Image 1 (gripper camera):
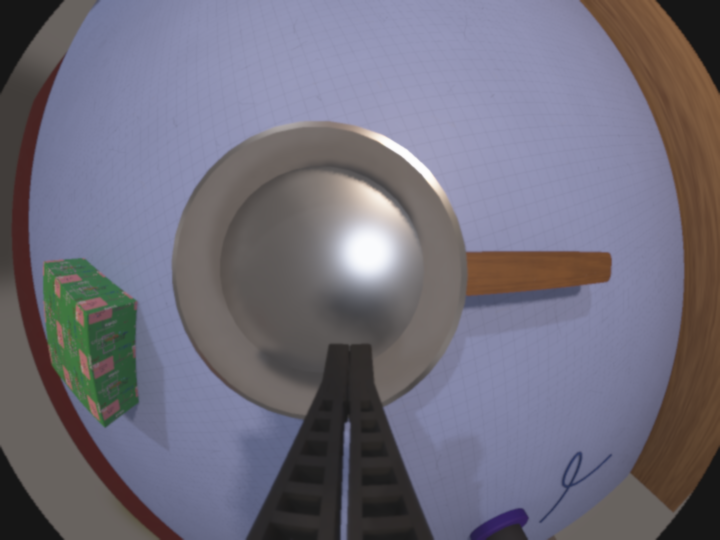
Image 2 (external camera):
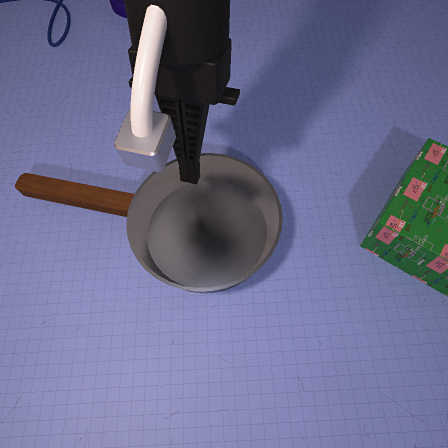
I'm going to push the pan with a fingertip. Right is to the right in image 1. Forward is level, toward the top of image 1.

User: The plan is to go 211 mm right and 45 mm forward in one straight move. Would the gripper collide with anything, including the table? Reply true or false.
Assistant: false
